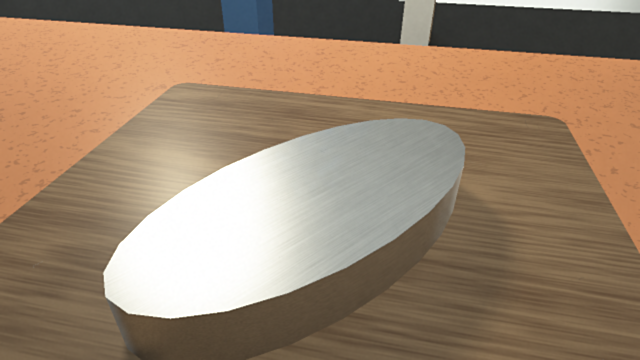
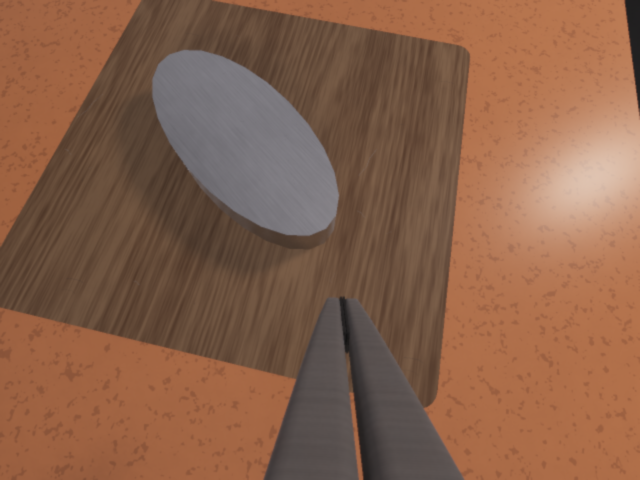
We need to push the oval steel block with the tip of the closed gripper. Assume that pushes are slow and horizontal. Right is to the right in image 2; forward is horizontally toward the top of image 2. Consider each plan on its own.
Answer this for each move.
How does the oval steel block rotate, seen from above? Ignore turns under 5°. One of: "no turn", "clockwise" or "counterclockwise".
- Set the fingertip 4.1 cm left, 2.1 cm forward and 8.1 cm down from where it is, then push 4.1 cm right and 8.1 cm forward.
counterclockwise
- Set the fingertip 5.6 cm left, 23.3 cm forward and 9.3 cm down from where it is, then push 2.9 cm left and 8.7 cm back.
counterclockwise
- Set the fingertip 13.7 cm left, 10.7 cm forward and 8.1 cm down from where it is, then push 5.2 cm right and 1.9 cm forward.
no turn
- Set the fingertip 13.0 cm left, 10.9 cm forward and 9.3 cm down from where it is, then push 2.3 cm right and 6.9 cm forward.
clockwise
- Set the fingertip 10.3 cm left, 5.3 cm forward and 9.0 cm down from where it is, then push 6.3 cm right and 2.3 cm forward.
counterclockwise
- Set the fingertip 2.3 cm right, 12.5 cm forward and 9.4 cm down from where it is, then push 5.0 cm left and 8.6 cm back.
clockwise
